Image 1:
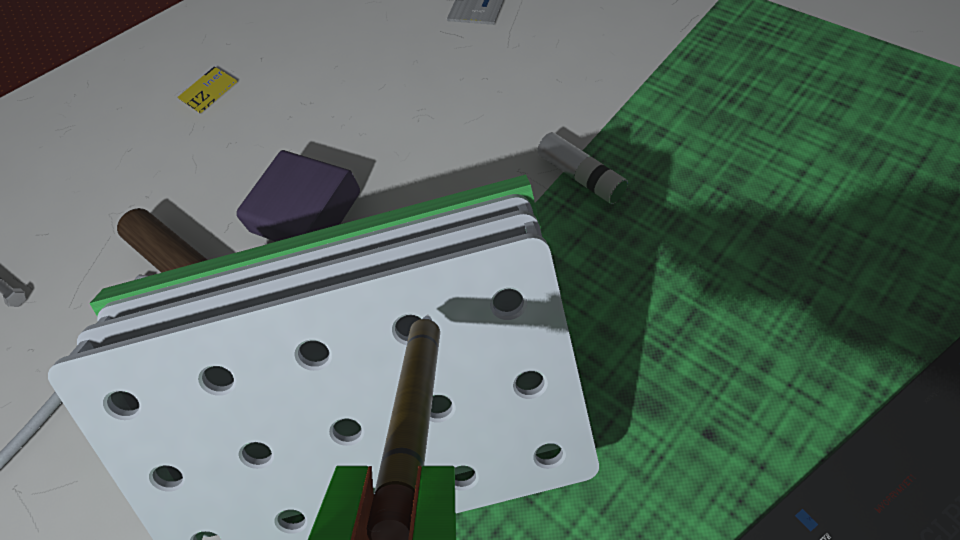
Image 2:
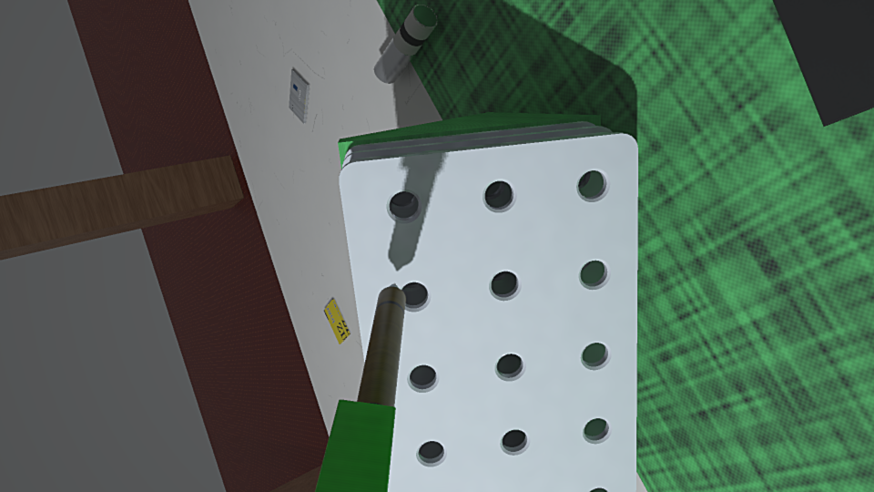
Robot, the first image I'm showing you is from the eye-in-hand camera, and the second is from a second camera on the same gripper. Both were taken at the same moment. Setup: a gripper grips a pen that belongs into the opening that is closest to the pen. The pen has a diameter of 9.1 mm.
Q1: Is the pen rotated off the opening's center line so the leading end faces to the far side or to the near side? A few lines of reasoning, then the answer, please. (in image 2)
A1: Leading end at (394, 283)
50 mm back along its center line: (382, 360)
If it were straight, that would be at (399, 349)
The difference has a component of 9.6 px to the far side
At about 3.37 px/mm, that's 9.6 / 3.37 = 2.8 mm
Its rear end leans asin(2.8 / 50) = 3° that way, so its leading end points to the near side
Final answer: near side
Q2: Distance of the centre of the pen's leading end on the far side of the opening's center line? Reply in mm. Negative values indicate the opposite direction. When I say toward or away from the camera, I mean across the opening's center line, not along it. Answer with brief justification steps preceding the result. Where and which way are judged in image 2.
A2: Image 2: leading end at (394, 283), opening at (414, 296)
Image 1: leading end at (427, 315), opening at (410, 329)
Let g be the gap along the axis, d the offset away from image 2's camera, and s the offset to the right in image 2
s ≈ -6.3 mm
In image 2 it looks -5.3 mm out along the axis: 0.37 g + 0.93 d + 0.04 s = -5.3
In image 1 it looks -4.5 mm out along the axis: 0.51 g + 0.27 d + 0.82 s = -4.5
Solving: g = 5.3 mm, d = -7.5 mm
Final answer: -7.5
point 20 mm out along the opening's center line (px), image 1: (409, 363)
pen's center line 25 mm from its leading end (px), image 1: (421, 353)
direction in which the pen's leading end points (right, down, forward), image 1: [0.00, -0.36, 0.93]
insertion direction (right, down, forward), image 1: [-0.08, -0.43, 0.90]
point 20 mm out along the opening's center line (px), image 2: (417, 319)
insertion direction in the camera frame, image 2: [-0.10, -0.29, 0.95]
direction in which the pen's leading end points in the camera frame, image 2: [0.00, -0.36, 0.93]
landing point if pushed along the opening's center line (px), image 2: (393, 278)
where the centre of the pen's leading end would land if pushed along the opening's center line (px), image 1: (427, 307)
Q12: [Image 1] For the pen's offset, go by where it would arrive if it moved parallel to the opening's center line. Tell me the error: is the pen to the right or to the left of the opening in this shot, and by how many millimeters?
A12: To the right, 5.6 millimeters
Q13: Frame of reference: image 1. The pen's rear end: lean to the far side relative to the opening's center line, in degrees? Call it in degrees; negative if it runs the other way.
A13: -5
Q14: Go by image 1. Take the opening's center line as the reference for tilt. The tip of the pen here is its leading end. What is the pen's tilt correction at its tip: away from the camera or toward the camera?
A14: The tip needs 5° toward the camera.
